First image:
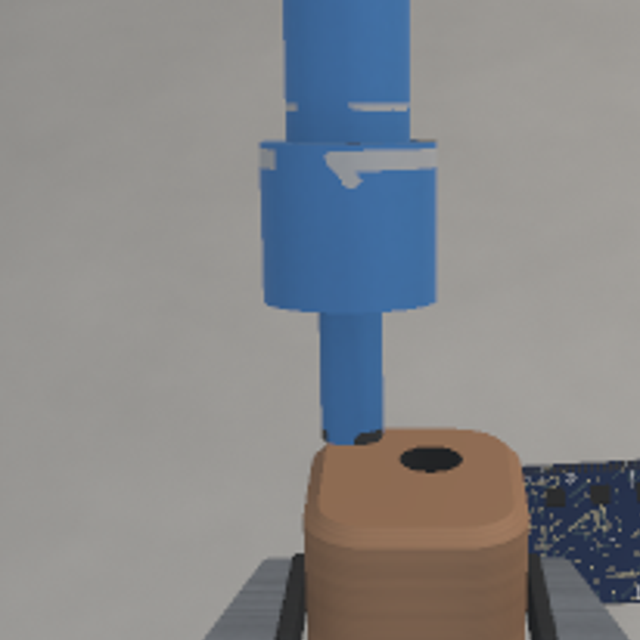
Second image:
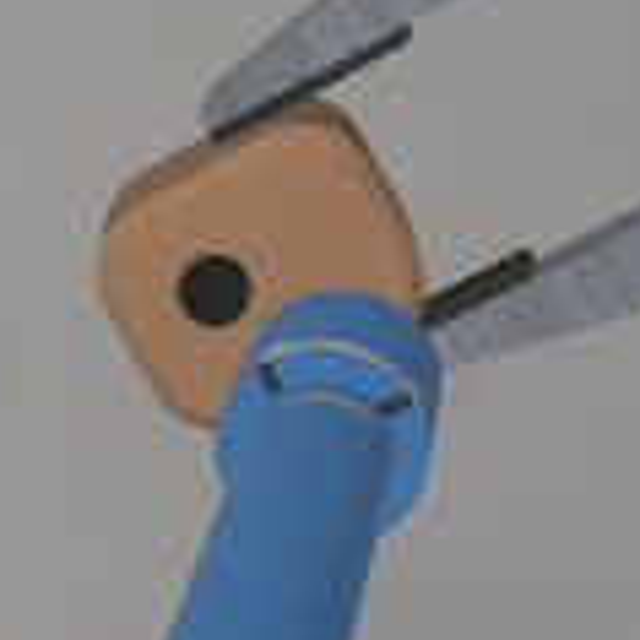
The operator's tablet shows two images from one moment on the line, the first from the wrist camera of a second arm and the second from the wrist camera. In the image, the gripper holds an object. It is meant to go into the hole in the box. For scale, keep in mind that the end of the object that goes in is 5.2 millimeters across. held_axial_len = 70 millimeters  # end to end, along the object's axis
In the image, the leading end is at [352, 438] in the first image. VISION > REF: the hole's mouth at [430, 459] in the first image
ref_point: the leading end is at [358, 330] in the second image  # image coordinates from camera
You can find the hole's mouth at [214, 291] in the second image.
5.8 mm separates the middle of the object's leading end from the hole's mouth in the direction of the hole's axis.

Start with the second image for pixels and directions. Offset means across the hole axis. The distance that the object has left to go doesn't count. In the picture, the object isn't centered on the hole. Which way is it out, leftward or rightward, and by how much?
Rightward, 10.7 mm
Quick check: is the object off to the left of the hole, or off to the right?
It's off to the right.
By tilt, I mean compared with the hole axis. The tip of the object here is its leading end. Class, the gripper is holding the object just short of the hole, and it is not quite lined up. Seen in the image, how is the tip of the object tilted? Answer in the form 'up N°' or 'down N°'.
up 5°
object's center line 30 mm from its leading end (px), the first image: [347, 67]
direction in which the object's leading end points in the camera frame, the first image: [0.00, 0.96, 0.27]
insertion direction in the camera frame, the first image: [0.00, 0.90, 0.43]
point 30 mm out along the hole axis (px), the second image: [211, 397]
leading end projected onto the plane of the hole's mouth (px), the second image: [354, 311]
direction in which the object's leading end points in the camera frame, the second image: [0.16, -0.40, 0.90]
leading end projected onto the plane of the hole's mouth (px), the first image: [353, 500]
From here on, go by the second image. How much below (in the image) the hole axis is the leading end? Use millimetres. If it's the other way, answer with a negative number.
1.6
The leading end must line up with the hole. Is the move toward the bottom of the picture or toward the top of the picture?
up
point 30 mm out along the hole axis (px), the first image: [432, 127]
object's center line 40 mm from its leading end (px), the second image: [289, 550]
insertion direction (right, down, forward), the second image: [0.01, -0.33, 0.95]
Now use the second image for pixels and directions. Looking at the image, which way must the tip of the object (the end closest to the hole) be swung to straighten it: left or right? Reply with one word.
left
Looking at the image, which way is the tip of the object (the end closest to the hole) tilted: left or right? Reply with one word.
right
